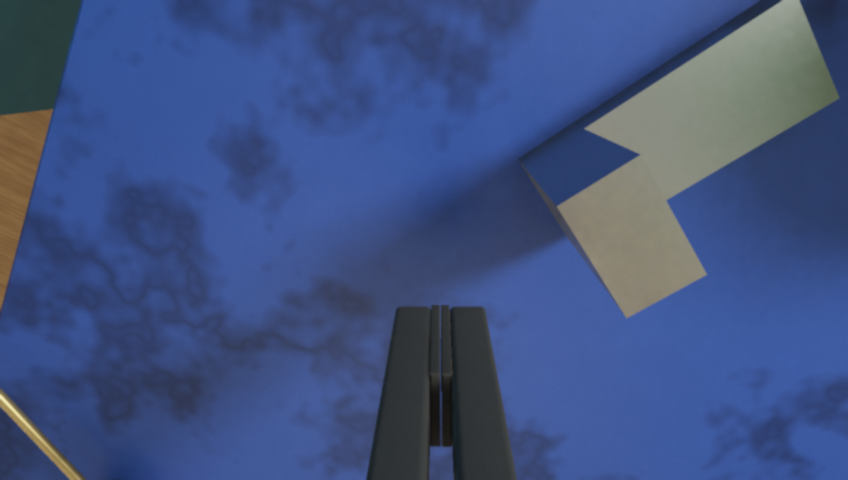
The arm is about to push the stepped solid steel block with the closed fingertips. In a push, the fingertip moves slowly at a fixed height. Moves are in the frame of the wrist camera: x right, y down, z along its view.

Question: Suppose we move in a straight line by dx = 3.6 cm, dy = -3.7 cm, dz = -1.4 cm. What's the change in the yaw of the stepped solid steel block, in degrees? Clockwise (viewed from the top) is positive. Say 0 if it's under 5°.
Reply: 14

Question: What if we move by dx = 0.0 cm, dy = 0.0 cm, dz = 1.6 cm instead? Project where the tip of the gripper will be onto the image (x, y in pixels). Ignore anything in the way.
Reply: [438, 325]
